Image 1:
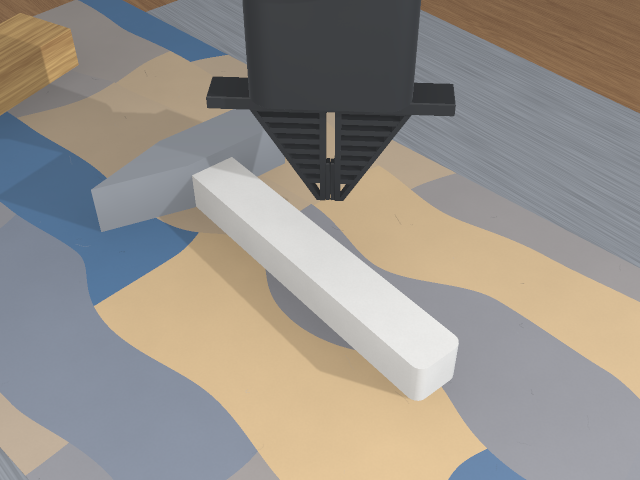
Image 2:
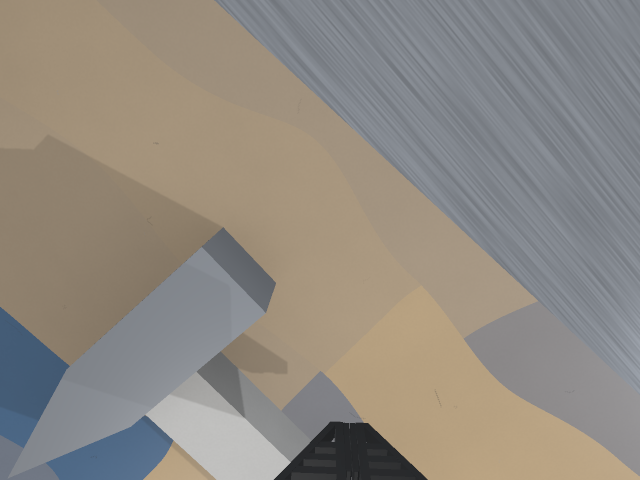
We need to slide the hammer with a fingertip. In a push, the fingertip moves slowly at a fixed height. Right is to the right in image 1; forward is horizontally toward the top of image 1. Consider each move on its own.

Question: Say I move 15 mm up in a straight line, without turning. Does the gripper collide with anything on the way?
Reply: No.

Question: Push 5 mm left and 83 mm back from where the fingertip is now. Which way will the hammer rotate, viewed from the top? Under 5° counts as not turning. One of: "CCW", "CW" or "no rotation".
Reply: CW

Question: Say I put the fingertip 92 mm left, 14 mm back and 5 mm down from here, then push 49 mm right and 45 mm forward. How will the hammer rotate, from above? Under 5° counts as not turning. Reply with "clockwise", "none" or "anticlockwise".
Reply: anticlockwise

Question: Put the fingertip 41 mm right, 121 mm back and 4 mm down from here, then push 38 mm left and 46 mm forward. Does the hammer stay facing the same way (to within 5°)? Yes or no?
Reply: Yes

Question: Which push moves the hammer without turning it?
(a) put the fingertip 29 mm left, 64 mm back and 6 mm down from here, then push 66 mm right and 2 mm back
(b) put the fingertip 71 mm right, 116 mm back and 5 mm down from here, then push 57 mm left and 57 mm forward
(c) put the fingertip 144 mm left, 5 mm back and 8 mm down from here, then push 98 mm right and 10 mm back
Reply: (b)
